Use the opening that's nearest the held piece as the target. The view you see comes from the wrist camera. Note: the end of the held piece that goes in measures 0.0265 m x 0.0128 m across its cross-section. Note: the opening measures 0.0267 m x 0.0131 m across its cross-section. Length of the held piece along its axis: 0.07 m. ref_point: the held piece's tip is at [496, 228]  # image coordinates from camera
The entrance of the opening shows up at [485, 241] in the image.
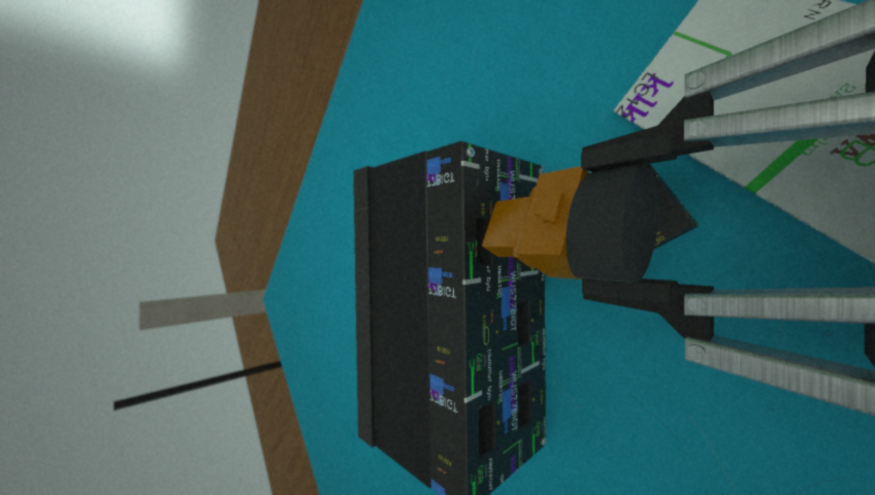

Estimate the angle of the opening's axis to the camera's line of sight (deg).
52.1
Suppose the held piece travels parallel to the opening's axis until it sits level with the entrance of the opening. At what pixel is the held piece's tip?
[480, 229]
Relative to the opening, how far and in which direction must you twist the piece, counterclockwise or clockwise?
Twist it 26.0° counterclockwise.
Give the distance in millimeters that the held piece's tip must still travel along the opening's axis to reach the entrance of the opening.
11 mm
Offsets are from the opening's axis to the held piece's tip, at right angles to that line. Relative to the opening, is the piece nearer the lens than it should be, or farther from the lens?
Nearer
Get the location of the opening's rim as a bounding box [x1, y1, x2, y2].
[477, 216, 492, 265]
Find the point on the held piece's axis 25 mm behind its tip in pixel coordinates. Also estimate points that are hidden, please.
[536, 226]
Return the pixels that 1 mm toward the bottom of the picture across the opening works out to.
1.8
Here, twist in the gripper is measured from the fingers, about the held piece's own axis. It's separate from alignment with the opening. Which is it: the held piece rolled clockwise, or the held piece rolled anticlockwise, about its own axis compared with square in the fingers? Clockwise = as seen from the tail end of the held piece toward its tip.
Clockwise
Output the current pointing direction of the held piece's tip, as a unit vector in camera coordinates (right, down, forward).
[-0.62, 0.00, 0.79]
